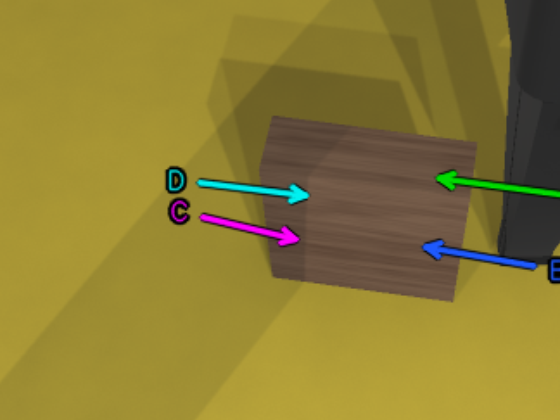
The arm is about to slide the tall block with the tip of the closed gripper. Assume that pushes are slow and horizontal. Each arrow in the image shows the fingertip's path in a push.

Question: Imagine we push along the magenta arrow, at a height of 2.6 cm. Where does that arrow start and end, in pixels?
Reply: From (202, 217) to (295, 239)

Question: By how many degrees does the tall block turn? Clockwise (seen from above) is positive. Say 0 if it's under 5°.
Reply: -11
